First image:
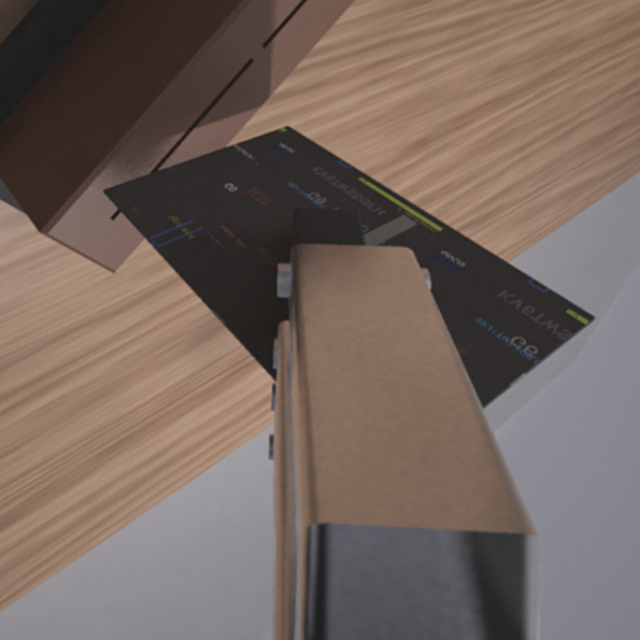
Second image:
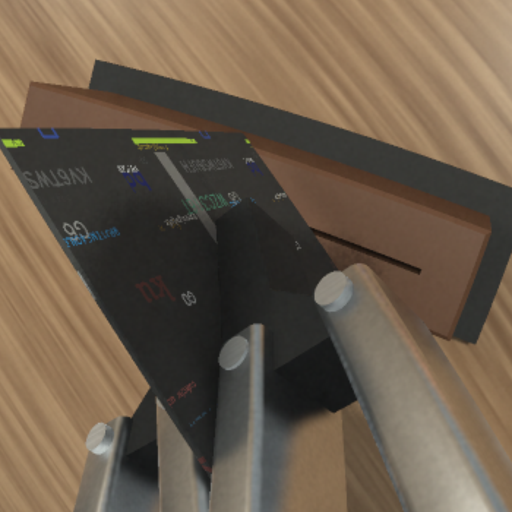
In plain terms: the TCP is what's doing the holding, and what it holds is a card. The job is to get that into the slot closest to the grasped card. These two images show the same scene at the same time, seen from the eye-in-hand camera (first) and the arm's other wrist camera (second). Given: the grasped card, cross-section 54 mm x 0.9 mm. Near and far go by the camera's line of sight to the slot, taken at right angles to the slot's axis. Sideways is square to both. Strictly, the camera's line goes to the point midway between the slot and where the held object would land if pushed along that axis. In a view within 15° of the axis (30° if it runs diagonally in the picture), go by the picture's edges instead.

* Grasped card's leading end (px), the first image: [203, 155]
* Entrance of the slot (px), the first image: [181, 139]
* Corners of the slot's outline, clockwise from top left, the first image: [249, 59], [251, 63], [115, 218], [112, 215]
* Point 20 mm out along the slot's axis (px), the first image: [226, 175]
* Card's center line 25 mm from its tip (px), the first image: [263, 204]
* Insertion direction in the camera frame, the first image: [-0.59, -0.54, 0.60]
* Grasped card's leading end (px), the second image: [308, 227]
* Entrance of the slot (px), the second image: [315, 232]
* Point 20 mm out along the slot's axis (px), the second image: [292, 241]
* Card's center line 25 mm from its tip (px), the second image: [274, 242]
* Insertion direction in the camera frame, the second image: [0.49, -0.14, 0.86]
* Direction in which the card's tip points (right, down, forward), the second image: [0.49, -0.16, 0.86]
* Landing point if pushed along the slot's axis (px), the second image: [316, 224]
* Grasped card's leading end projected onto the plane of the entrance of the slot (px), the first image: [186, 142]

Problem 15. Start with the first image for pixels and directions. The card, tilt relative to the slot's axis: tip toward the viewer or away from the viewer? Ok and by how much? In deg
1° away

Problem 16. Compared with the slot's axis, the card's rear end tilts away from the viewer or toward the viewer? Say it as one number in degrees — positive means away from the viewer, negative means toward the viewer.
-1

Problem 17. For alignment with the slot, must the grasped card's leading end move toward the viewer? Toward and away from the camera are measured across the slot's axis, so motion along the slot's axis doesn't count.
Yes

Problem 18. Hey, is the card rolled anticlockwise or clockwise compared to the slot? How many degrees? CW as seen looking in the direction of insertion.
36° clockwise

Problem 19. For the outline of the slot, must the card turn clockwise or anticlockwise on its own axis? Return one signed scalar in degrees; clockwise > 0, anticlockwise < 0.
-36

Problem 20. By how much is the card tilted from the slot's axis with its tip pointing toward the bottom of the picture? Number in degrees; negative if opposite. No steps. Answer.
0

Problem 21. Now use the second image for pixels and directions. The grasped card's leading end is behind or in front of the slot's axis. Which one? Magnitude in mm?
0.9 mm in front

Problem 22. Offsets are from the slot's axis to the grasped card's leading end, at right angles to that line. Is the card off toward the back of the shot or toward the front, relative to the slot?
Toward the front

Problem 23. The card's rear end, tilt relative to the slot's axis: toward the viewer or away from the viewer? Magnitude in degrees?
1° away
